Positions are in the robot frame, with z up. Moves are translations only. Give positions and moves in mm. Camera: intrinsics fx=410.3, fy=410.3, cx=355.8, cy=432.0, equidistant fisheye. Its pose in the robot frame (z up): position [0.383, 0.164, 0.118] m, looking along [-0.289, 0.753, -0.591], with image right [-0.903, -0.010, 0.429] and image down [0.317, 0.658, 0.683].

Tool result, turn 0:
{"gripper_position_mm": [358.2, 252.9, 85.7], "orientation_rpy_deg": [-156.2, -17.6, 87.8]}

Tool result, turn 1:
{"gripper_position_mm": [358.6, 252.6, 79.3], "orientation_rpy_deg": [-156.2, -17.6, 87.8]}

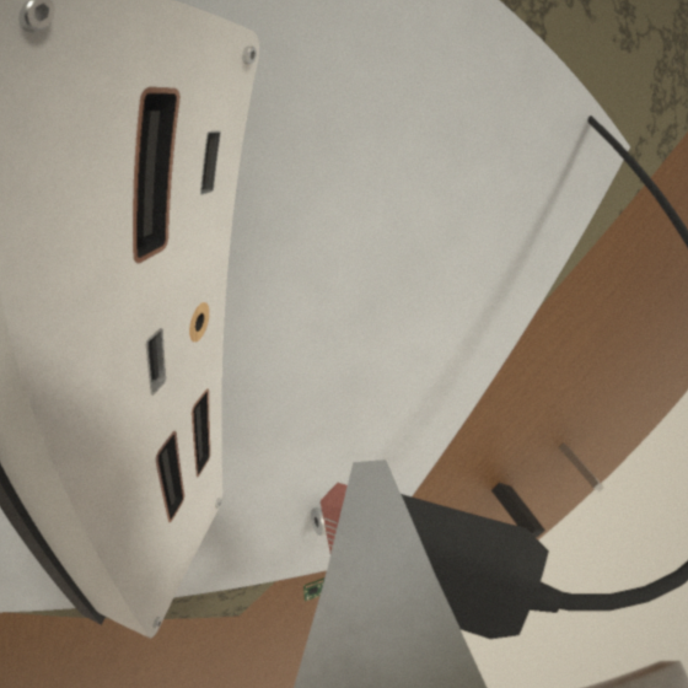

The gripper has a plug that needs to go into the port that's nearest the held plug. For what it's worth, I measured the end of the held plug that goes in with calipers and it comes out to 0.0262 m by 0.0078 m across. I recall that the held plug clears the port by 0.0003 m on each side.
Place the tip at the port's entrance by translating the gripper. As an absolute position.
[393.4, 244.2, 53.8]
